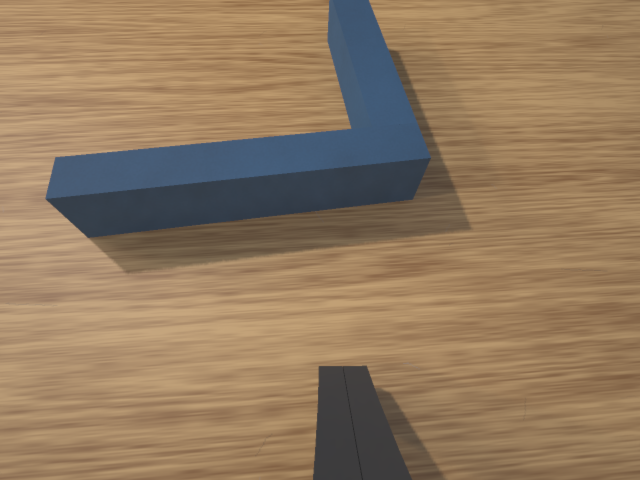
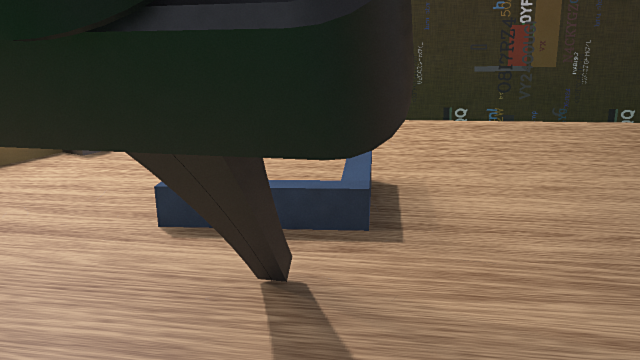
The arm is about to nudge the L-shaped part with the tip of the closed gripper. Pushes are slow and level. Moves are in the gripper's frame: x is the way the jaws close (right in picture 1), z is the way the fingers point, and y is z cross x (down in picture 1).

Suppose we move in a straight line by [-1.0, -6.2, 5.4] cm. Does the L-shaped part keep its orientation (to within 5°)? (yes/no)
yes

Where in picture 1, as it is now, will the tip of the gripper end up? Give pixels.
[308, 167]

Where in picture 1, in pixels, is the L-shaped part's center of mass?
[304, 130]
